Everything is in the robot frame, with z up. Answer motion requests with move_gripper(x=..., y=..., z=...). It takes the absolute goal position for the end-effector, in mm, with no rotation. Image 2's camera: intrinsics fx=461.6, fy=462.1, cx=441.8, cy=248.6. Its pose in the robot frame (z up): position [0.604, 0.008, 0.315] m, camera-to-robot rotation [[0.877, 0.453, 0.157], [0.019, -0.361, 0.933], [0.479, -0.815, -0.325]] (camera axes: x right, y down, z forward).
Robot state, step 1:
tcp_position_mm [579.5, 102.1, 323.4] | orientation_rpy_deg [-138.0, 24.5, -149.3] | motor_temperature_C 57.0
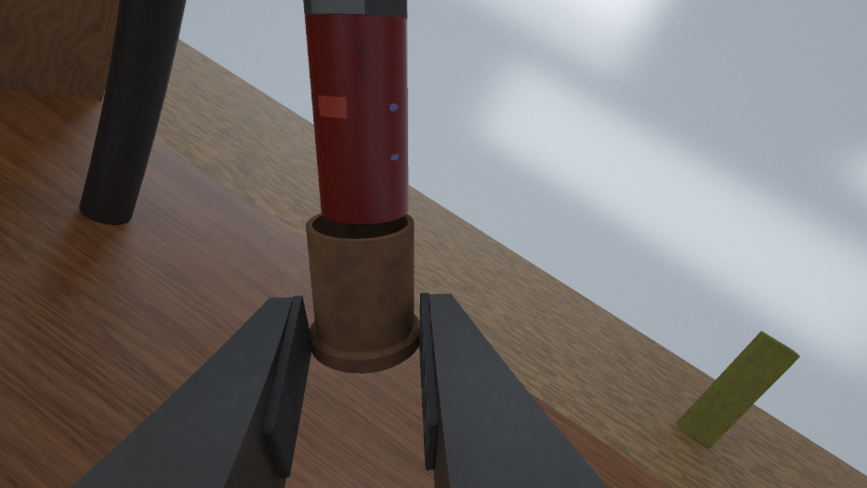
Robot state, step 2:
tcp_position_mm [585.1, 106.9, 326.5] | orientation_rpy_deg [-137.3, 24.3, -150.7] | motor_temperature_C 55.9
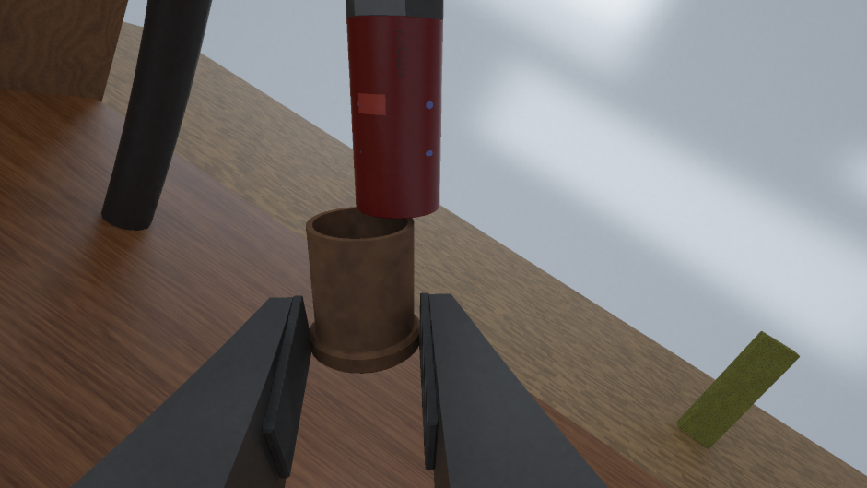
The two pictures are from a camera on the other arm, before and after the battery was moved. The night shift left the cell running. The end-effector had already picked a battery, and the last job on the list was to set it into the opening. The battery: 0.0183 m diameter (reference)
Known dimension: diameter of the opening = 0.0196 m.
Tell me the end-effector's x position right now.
585.1
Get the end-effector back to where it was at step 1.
move_gripper(x=579.5, y=102.1, z=323.4)
